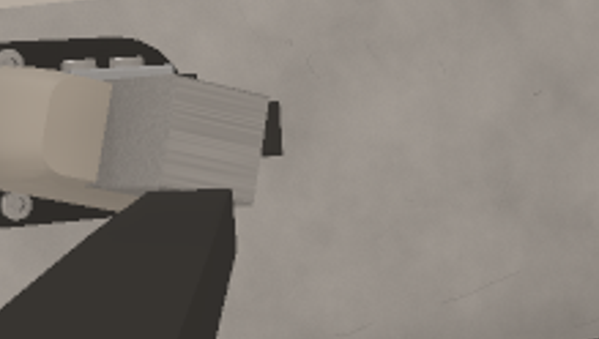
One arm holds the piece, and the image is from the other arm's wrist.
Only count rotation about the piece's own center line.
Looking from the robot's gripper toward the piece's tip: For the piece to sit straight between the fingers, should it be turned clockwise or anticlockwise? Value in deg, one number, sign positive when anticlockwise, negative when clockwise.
-14
